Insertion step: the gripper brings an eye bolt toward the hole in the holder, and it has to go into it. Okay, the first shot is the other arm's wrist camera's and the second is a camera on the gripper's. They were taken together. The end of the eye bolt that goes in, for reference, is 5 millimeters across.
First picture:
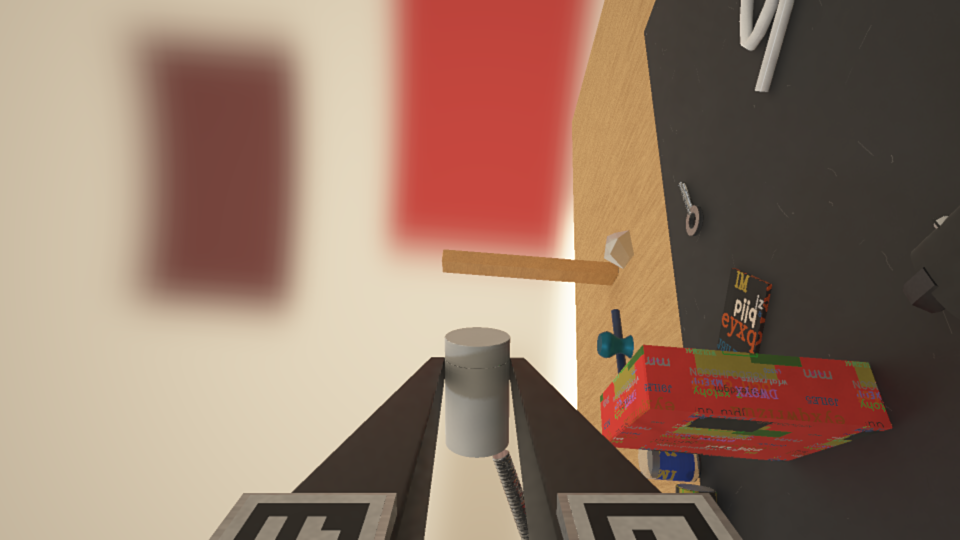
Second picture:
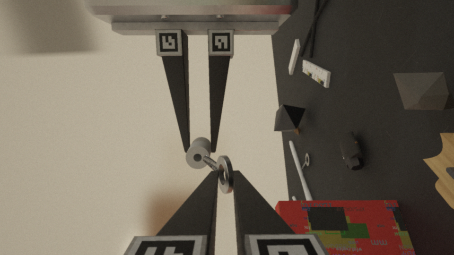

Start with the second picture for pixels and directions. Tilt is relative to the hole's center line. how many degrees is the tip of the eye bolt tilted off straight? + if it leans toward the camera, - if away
-11°

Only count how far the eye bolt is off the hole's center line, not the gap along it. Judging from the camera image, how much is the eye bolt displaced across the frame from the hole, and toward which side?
5.8 mm toward the right

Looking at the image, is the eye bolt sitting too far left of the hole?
No

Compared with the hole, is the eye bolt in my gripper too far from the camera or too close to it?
It's too close to the camera.

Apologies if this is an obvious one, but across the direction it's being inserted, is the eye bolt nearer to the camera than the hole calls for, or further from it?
nearer

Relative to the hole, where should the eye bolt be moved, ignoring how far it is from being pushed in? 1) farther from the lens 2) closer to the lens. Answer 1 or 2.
1

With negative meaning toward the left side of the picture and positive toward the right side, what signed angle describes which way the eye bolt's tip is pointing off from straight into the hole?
-17°

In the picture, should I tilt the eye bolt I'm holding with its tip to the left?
No
